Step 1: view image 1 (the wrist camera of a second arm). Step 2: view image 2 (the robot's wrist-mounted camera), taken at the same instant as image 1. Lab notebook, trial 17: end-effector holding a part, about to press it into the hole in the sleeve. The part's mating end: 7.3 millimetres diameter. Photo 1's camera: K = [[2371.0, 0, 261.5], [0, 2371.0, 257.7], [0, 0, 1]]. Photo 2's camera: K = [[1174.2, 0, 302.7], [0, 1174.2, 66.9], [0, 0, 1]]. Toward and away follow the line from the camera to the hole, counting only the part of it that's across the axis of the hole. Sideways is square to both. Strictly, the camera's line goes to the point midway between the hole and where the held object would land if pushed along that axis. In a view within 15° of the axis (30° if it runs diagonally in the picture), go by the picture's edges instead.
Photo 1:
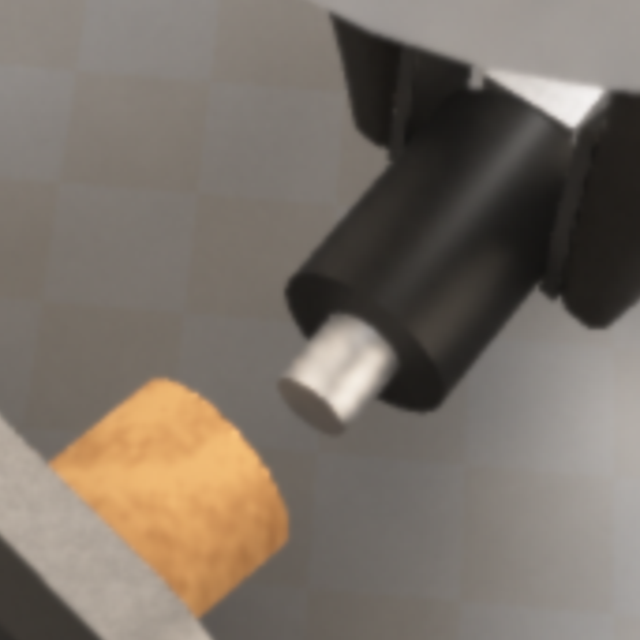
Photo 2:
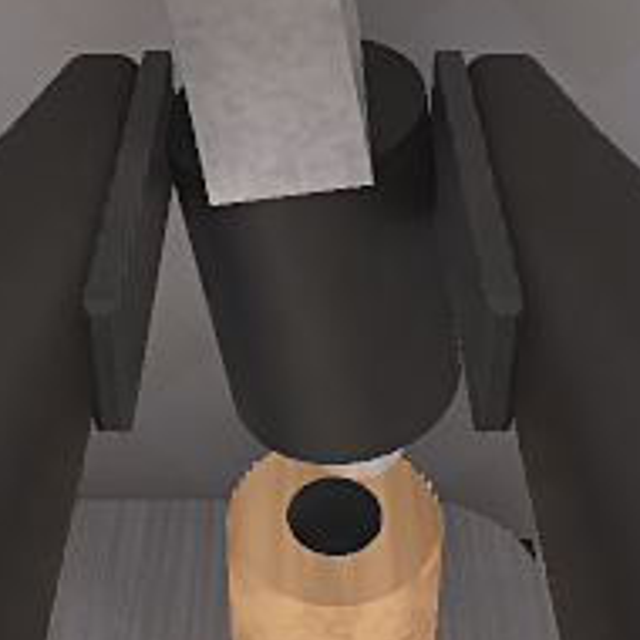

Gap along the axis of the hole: 0.0089 m
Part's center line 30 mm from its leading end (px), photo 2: (295, 120)
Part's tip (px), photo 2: (359, 441)
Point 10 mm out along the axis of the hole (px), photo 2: (336, 425)
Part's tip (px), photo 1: (310, 407)
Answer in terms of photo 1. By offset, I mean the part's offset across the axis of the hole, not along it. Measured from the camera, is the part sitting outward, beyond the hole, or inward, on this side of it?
Inward
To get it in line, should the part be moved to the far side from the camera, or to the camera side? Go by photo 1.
To the far side from the camera, 1.2 mm.
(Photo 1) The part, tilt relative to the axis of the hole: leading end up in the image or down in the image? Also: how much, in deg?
Down, 9 deg
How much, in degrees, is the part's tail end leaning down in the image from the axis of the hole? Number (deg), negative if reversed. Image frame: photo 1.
-9
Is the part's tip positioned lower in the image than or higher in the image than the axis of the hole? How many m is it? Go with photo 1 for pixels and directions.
Lower, 0.0014 m
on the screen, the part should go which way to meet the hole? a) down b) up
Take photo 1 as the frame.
b
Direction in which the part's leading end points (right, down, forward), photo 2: [0.16, 0.84, 0.51]
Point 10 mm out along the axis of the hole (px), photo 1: (305, 389)
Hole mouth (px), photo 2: (334, 515)
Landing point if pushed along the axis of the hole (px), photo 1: (233, 471)
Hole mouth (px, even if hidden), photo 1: (219, 461)
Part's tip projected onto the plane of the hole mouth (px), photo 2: (356, 521)
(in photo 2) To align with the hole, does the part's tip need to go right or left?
Left
